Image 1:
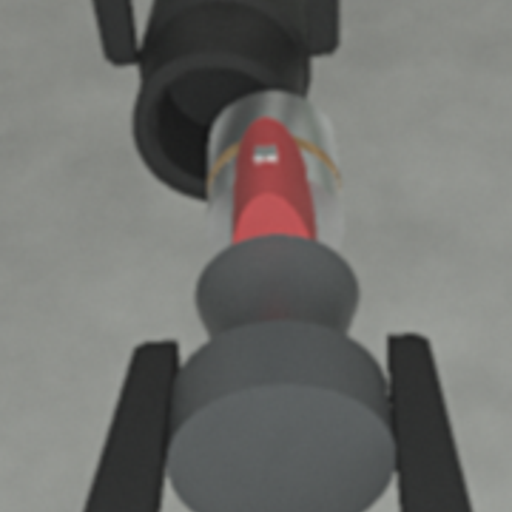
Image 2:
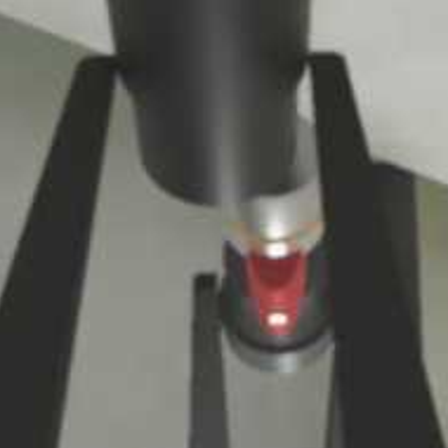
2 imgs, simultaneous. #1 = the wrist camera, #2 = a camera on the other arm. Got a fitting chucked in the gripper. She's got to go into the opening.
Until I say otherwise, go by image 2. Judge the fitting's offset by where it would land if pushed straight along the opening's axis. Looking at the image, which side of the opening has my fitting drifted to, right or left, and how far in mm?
Right, 9 mm

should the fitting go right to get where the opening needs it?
no

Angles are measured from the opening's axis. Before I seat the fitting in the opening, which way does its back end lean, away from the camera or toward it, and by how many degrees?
Away from the camera, by 5 degrees.

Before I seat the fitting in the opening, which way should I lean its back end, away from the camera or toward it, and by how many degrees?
Toward the camera, by 5 degrees.

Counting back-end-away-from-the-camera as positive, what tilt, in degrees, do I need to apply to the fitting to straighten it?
-5 degrees

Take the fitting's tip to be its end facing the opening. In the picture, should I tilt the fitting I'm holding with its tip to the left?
No

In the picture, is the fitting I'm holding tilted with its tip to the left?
Yes

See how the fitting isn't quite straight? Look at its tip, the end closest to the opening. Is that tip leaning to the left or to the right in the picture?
Left
